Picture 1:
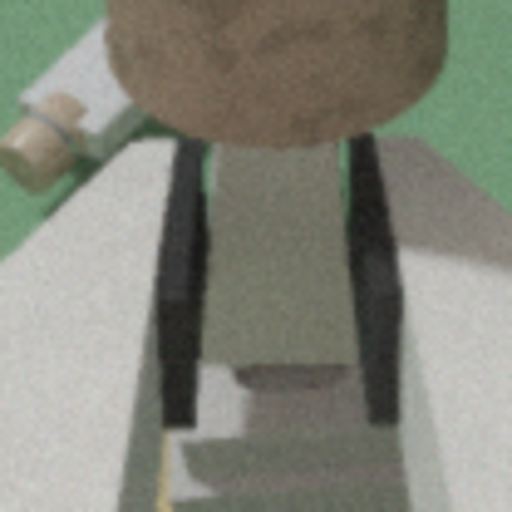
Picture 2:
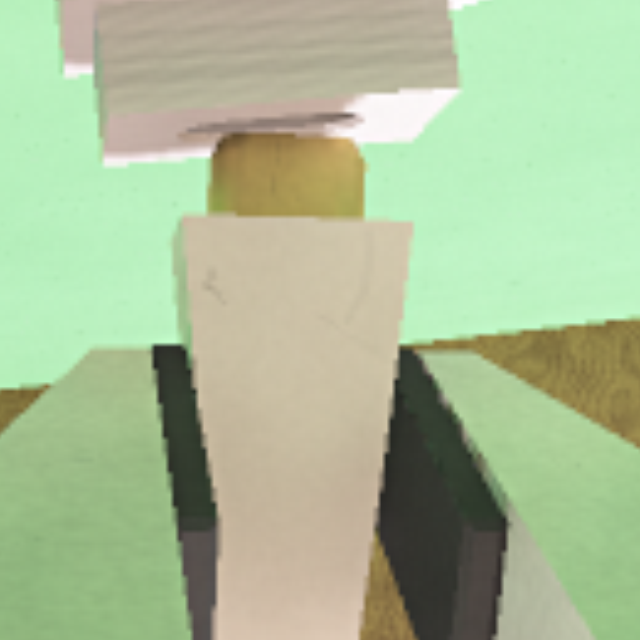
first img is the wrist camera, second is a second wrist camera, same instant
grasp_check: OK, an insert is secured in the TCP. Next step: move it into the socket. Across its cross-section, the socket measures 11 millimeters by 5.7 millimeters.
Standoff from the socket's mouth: 0.6 mm
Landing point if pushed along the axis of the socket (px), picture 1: [278, 351]
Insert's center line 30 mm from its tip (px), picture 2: [278, 616]
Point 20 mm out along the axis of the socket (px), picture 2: [305, 446]
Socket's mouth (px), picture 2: [271, 128]

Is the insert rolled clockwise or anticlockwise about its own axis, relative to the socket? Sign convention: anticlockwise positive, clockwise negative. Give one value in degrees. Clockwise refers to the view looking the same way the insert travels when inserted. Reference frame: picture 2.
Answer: 0.0
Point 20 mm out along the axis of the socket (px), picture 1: [263, 223]

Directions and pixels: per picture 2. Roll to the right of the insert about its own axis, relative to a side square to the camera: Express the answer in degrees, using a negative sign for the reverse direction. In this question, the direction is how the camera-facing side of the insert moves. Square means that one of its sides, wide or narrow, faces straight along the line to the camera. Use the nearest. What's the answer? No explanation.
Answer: 6.8
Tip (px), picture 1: [277, 348]

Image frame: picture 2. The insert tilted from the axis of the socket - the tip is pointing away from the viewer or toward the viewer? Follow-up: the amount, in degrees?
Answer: 0.0 degrees

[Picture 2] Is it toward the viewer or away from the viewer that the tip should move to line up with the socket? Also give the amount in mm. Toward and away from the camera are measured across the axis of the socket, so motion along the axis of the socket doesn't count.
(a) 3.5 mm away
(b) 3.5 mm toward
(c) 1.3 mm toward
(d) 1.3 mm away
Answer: c

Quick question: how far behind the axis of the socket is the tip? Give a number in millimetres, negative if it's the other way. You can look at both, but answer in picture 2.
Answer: 1.3
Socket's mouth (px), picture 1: [290, 360]
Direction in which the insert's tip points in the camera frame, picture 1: [0.01, 0.68, 0.73]
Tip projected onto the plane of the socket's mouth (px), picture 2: [286, 130]
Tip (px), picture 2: [287, 139]
